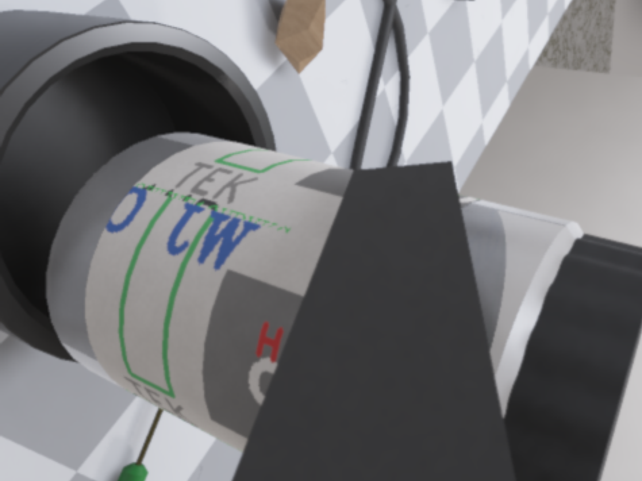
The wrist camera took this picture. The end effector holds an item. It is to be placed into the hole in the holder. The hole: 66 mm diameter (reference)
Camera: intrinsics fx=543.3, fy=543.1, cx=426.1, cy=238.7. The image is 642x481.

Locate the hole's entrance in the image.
x=162, y=202
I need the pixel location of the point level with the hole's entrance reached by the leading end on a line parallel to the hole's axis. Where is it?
x=158, y=251
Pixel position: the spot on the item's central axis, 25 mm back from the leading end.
x=255, y=286
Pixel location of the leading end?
x=173, y=256
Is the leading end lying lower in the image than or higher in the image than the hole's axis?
lower
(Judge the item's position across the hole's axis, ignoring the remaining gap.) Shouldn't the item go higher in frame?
Yes
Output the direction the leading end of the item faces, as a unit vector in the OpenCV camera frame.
[-0.88, -0.24, 0.40]
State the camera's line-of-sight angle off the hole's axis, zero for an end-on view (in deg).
40
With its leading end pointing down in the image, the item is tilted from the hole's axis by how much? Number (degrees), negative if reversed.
-1
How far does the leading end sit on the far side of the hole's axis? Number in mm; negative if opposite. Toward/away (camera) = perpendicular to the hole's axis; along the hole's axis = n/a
+4
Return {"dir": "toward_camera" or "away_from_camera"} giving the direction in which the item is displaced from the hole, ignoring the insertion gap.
{"dir": "away_from_camera"}
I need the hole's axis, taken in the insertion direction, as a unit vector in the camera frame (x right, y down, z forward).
[-0.88, -0.23, 0.41]
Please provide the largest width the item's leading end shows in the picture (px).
242
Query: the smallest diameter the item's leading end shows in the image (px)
187
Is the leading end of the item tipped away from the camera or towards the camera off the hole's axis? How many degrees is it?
1 degree towards
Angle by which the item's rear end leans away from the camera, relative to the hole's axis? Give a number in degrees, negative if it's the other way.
+1
